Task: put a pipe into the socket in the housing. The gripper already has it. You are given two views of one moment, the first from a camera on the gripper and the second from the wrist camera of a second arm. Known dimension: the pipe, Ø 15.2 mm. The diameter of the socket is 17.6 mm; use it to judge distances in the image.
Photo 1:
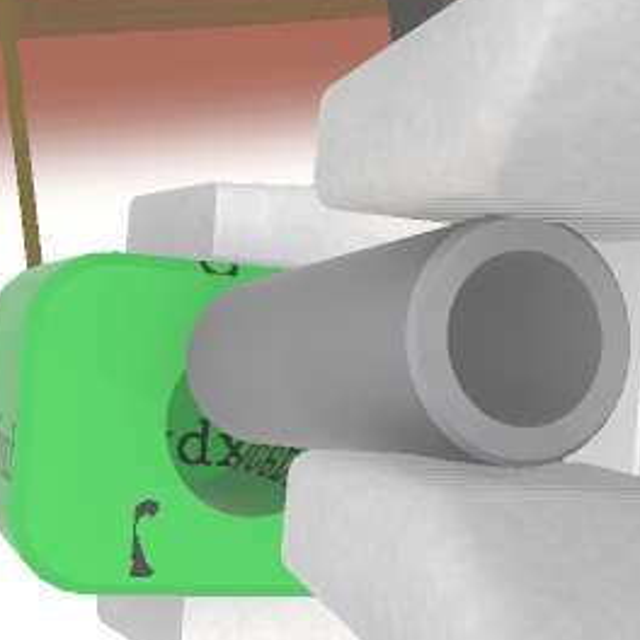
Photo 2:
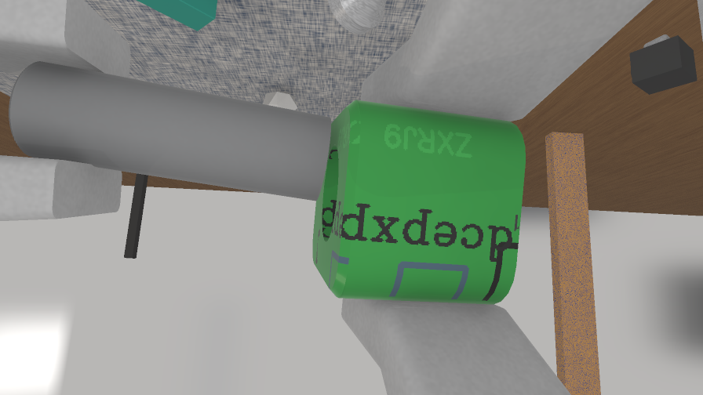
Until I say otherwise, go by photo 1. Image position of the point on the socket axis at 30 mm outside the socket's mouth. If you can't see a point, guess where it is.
[392, 458]
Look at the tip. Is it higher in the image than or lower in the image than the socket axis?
Higher
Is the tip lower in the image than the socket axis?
No
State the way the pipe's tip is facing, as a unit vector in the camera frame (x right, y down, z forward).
[-0.37, 0.05, 0.93]
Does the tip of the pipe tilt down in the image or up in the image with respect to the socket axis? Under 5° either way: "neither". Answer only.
neither
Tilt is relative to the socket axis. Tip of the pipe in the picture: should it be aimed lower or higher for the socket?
higher
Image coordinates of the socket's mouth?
[256, 424]
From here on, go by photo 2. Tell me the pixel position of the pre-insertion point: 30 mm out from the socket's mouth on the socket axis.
[151, 176]
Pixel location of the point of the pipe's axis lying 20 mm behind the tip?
[207, 139]
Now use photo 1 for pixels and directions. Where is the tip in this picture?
[265, 361]
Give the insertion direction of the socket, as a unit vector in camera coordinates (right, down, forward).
[-0.36, -0.02, 0.93]
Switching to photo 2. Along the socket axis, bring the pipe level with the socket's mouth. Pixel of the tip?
[332, 160]
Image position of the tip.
[322, 159]
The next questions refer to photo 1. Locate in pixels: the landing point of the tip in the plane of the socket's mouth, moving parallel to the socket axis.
[258, 361]
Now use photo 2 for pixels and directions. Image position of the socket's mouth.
[329, 193]
